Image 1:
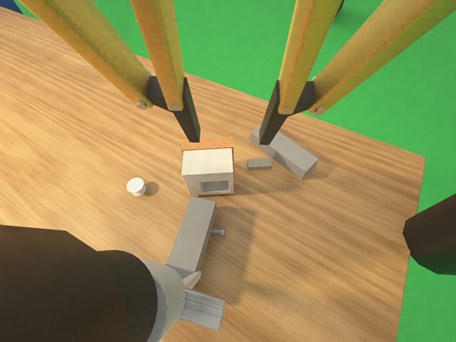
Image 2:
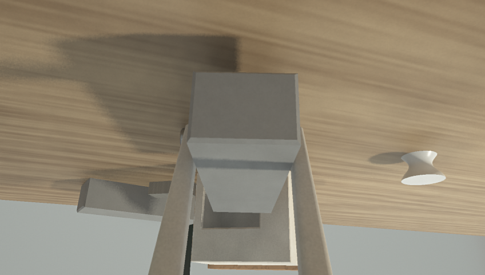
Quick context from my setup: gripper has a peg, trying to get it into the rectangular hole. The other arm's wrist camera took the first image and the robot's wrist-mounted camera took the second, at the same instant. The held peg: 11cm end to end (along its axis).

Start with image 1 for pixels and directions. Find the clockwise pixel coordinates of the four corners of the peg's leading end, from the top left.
(192, 196), (215, 201), (216, 207), (195, 203)
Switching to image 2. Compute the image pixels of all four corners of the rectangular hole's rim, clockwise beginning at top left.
(205, 184), (259, 181), (258, 226), (202, 227)
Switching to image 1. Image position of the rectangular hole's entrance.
(214, 186)
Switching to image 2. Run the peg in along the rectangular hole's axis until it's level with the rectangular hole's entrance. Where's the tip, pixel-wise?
(251, 199)
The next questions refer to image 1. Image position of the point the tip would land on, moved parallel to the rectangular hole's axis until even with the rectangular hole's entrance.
(205, 188)
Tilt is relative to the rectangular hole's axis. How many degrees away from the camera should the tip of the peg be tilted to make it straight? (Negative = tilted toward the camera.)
2°
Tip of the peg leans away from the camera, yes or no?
No
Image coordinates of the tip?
(204, 202)
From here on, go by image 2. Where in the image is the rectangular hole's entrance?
(230, 204)
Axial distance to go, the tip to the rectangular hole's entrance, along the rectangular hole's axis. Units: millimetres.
20.5 mm
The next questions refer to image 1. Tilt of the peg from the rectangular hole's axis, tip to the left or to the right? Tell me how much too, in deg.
16° right
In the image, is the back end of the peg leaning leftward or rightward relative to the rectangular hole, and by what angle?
Leftward, 16°
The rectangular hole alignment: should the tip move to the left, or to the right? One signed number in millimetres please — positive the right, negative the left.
13.4
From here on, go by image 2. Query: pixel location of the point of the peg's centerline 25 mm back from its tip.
(242, 180)
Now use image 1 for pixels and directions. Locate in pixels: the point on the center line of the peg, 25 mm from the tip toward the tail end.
(199, 219)
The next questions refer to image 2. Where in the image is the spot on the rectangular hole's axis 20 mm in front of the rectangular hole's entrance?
(220, 197)
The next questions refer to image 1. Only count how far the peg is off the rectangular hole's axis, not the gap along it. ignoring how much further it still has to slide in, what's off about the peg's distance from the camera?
it's too far
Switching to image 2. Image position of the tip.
(242, 192)
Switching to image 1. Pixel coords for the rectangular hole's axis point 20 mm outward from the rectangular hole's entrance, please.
(215, 200)
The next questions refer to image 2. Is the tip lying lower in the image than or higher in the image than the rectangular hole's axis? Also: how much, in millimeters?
2.5 mm higher
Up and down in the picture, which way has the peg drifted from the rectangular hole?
Up
